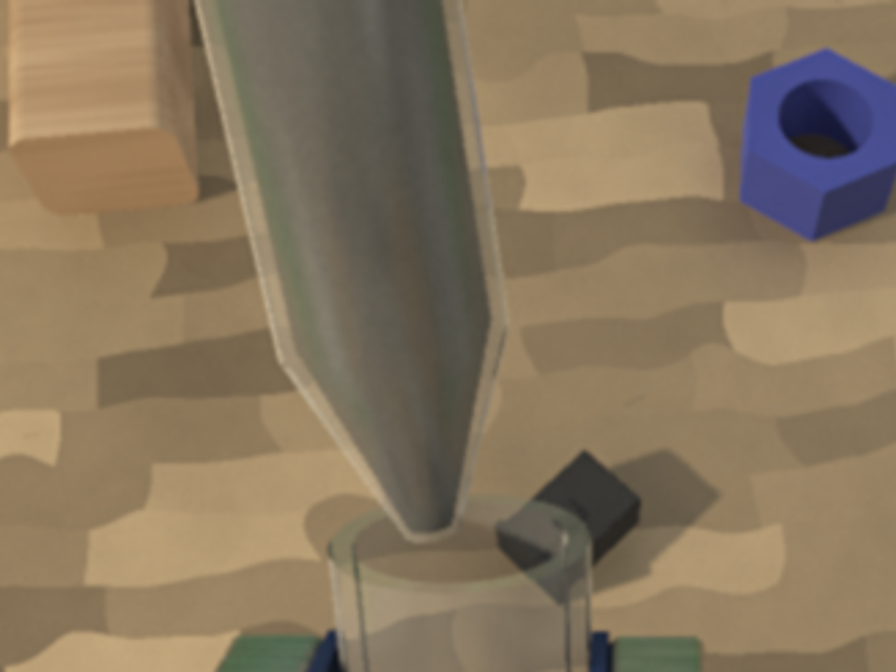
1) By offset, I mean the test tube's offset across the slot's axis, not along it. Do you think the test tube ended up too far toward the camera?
Yes

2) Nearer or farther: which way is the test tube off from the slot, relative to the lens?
Nearer

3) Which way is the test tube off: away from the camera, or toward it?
toward

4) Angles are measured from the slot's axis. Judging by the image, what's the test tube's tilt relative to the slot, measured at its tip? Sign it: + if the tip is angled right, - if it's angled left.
6.0°

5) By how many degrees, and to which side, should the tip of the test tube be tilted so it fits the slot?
6.0° to the left

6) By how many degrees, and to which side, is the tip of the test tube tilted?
6.0° to the right

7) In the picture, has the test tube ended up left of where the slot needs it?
Yes

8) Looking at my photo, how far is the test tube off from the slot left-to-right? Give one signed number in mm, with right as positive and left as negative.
-2.9 mm

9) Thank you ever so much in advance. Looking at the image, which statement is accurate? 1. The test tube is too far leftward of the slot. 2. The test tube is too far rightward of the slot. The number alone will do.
1
